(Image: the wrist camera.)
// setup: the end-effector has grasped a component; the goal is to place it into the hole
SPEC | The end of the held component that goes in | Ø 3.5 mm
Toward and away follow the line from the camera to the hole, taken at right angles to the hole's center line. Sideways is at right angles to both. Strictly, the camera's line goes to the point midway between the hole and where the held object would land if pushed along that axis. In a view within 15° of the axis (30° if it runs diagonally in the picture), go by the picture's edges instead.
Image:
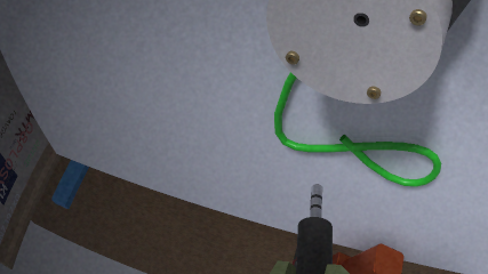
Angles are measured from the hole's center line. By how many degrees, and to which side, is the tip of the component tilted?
11° to the left

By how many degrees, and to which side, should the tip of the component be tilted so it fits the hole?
11° to the right

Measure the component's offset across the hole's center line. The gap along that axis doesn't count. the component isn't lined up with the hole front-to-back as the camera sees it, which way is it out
back, away from the camera

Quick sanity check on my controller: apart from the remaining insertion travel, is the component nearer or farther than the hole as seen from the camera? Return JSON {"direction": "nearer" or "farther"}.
{"direction": "farther"}

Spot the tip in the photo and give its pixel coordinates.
[317, 186]

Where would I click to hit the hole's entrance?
[361, 19]

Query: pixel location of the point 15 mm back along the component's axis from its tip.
[315, 229]

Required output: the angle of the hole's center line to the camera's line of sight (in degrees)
38

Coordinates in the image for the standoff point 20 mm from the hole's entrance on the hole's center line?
[345, 48]

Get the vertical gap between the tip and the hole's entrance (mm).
76.3

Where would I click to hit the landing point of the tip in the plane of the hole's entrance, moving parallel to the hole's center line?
[378, 34]

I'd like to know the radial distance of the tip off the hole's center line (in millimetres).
10.0
